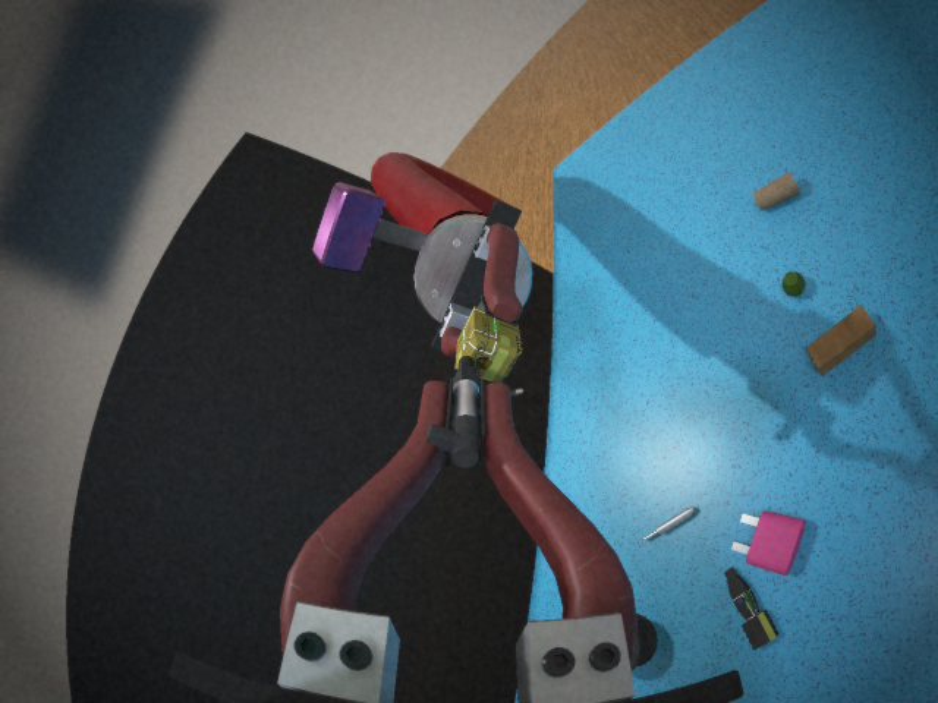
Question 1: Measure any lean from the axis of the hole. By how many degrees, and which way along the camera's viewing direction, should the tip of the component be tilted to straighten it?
9° toward the camera
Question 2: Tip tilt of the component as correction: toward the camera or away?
As correction, the tip should be tilted 9° toward the camera.
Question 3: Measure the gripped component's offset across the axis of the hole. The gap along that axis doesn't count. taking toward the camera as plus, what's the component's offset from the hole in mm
+1.1 mm
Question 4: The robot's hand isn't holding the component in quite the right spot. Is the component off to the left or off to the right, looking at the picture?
It's off to the left.
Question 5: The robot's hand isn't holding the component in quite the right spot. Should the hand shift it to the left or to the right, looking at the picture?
It should shift it to the right.
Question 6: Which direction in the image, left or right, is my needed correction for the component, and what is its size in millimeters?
Right, 6.2 mm
